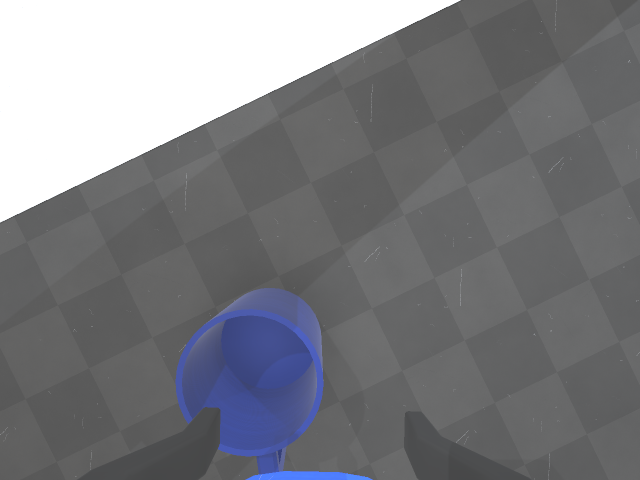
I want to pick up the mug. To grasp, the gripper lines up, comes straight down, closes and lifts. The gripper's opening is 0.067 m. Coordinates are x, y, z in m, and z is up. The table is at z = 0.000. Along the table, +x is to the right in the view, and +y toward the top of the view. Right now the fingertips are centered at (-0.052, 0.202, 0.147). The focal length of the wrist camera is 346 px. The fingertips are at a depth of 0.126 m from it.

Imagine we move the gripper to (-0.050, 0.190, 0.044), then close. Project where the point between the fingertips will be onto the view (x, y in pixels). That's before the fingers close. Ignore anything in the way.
(317, 361)

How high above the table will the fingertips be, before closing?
0.044 m

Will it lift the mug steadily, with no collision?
Yes.

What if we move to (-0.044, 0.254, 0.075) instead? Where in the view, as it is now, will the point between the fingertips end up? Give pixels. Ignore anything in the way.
(328, 267)

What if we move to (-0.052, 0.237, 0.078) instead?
(314, 299)
